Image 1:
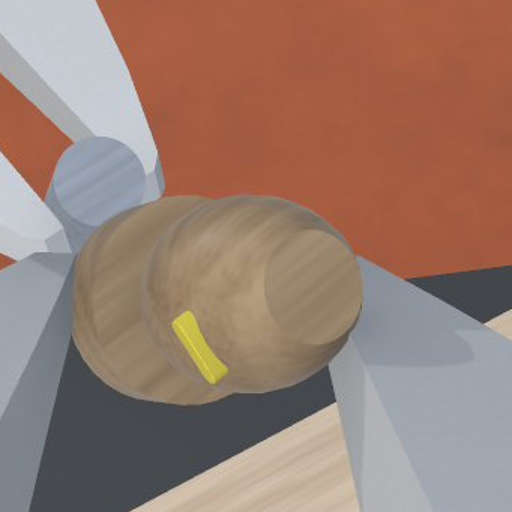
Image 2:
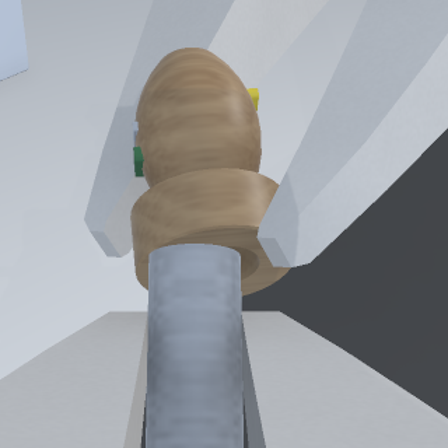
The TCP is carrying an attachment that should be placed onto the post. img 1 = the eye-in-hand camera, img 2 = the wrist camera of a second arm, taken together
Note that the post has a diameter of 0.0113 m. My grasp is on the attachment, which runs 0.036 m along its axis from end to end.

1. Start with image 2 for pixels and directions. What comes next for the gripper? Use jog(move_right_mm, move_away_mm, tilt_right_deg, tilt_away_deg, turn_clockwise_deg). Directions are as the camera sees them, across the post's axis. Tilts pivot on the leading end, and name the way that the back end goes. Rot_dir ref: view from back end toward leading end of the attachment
jog(-2.8, -16.1, 7, -12, 0)
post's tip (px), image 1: (100, 180)
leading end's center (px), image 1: (158, 300)
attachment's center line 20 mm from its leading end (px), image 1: (234, 293)
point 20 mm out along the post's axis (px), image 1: (124, 133)
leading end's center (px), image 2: (216, 267)
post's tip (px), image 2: (194, 256)
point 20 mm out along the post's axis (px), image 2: (194, 108)
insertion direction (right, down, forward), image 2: [0.00, 0.93, -0.36]
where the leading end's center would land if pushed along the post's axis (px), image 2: (216, 288)
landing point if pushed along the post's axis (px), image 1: (154, 304)
